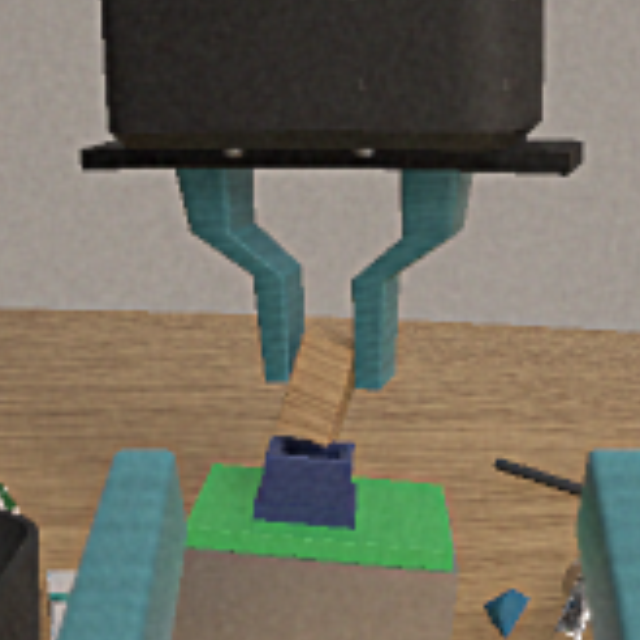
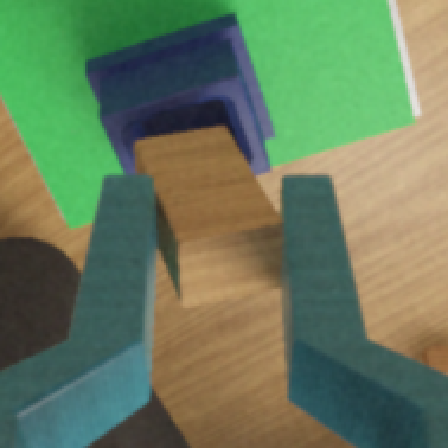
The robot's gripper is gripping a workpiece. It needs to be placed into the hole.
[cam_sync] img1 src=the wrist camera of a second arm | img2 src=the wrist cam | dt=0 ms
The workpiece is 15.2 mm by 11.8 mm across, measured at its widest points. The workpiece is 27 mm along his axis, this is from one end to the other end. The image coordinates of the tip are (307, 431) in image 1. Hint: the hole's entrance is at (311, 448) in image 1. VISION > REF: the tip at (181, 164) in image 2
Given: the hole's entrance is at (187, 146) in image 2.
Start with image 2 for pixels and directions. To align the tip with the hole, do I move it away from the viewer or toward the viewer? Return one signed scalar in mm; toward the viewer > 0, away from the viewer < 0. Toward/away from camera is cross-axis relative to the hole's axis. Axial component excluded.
0.2
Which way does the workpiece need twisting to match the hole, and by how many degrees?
Counterclockwise, 16.9°
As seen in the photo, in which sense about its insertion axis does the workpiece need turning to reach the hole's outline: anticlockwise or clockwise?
anticlockwise
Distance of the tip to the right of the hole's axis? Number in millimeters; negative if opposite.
-1.3
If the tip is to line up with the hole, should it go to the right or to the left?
Right
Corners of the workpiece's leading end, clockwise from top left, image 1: (275, 425), (290, 417), (339, 437), (325, 446)
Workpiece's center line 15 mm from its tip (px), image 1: (323, 380)
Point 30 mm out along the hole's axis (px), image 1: (320, 340)
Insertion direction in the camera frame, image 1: [-0.11, 0.95, 0.29]
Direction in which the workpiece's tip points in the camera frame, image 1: [-0.31, 0.90, 0.30]
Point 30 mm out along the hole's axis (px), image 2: (201, 266)
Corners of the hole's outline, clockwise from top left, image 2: (128, 131), (222, 101), (244, 162), (154, 189)
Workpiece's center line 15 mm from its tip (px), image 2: (208, 217)
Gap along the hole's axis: 4.5 mm
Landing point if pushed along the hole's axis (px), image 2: (180, 148)
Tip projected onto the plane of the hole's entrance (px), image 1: (306, 447)
